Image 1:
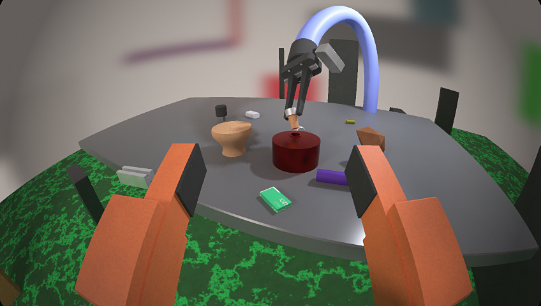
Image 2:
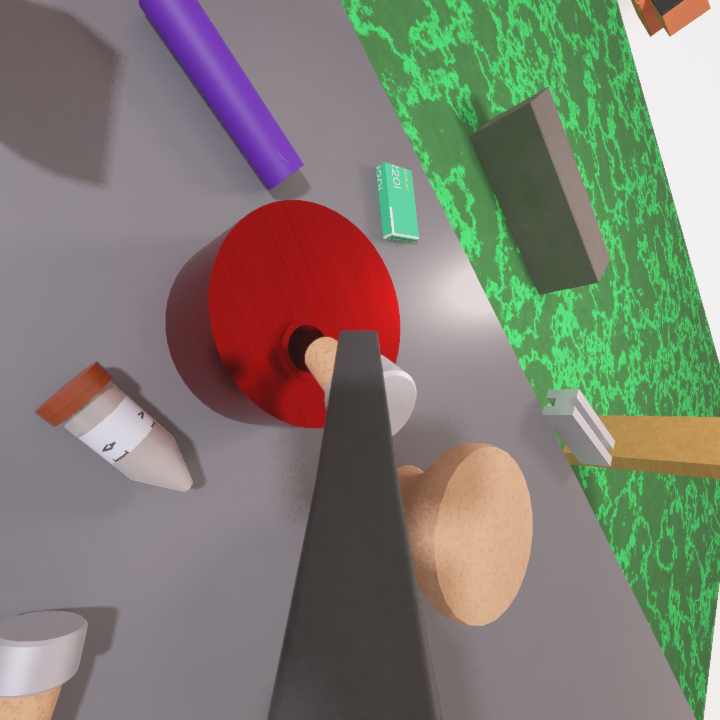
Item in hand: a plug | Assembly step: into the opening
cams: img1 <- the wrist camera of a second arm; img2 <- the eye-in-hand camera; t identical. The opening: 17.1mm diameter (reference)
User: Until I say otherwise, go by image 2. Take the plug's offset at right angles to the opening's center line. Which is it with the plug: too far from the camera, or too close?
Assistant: Too close to the camera, 2.1 mm.

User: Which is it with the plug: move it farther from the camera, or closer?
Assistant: Move it farther from the camera, 2.1 mm.

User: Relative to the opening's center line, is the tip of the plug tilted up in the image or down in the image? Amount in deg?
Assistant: up, 29 deg

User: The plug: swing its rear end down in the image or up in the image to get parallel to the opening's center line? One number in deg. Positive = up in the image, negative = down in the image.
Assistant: +29

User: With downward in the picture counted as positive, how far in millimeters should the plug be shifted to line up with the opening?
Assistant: -2.8 mm

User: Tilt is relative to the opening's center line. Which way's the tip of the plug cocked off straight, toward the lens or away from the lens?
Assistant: Away

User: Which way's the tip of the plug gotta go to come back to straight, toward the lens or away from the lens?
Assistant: Toward
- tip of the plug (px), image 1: x=295, y=128
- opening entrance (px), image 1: x=295, y=134
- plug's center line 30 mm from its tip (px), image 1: x=291, y=112
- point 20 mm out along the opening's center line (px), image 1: x=295, y=123
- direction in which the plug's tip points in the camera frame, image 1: [0.19, 0.98, -0.04]
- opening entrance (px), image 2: x=308, y=348
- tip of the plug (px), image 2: x=322, y=354
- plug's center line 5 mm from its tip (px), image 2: x=329, y=361
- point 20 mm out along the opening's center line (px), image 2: x=343, y=342
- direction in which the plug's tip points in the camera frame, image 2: [-0.53, -0.43, 0.73]
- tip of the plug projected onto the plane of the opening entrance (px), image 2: x=305, y=357
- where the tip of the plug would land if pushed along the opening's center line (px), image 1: x=295, y=133
